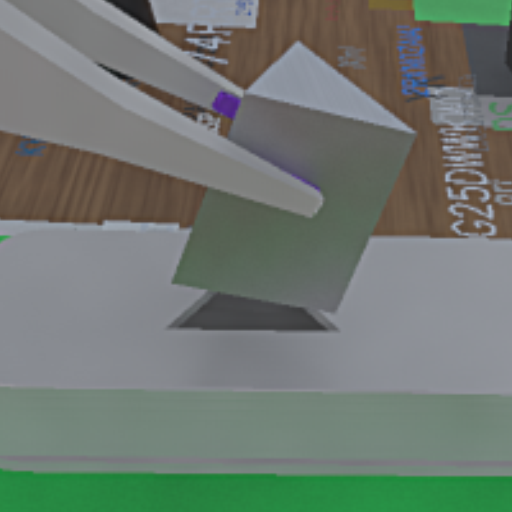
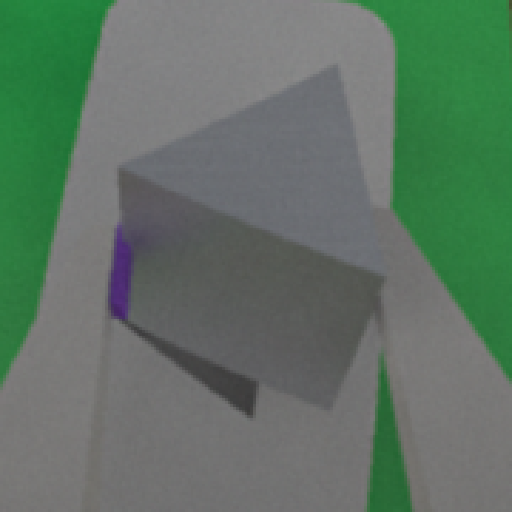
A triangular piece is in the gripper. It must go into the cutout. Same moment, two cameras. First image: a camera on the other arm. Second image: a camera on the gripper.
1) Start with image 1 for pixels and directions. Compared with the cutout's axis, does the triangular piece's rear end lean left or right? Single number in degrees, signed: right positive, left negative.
+17.7
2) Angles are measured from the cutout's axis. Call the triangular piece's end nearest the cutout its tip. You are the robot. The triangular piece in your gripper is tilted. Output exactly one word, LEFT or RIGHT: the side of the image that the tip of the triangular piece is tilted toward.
LEFT
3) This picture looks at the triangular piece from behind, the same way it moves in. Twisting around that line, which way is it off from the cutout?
Counterclockwise.
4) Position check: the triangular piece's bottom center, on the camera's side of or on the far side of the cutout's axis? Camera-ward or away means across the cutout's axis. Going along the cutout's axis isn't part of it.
camera's side
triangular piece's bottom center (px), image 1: [245, 270]
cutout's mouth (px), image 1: [253, 302]
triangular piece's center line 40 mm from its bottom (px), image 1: [313, 103]
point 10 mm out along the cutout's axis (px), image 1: [254, 263]
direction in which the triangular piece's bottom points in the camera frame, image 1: [-0.35, 0.81, 0.46]
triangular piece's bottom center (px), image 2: [254, 319]
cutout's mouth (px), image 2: [207, 315]
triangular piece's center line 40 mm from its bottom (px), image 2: [278, 180]
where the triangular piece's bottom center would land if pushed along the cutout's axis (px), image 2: [250, 331]
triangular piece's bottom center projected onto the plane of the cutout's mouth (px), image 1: [243, 323]
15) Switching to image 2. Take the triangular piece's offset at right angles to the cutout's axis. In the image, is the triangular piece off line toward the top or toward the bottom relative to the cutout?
Toward the bottom
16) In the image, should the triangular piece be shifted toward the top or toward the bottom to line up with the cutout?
Toward the top
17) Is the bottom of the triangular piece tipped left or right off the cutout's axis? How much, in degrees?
left, 2.4°
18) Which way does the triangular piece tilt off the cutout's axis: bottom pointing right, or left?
left
